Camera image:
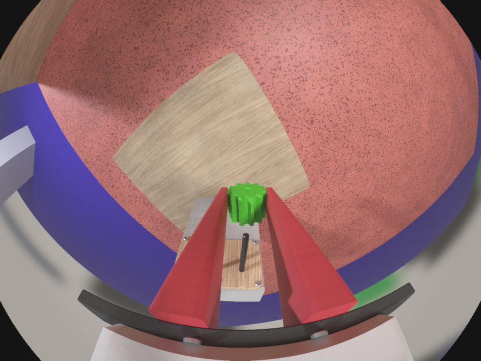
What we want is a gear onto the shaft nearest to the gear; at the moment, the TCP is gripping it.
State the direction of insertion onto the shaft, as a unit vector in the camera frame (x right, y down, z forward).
[-0.05, 0.85, 0.52]

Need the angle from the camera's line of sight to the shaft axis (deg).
40°

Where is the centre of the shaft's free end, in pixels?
[245, 234]

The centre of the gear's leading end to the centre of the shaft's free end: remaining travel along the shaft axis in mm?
26.6 mm

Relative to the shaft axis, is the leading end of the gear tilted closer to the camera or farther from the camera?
closer

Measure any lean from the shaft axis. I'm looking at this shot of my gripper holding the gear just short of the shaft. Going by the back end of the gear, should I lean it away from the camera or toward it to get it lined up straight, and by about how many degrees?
Toward the camera, 10°

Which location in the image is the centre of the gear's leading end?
[247, 215]

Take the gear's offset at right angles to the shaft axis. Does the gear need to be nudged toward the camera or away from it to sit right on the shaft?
Away from it

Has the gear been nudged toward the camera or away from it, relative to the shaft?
Toward it
